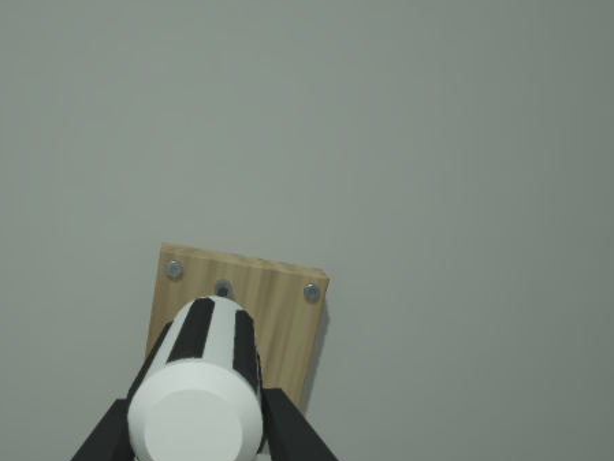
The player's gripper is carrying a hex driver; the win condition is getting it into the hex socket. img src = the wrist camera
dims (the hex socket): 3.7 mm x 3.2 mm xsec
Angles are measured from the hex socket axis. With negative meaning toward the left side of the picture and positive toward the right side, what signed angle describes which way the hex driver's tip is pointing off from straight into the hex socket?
+4°
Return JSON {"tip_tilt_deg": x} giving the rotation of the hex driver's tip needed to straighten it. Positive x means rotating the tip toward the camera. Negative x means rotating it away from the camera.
{"tip_tilt_deg": 6}
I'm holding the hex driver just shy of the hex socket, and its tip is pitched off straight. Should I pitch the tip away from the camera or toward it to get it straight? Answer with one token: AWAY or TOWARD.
TOWARD
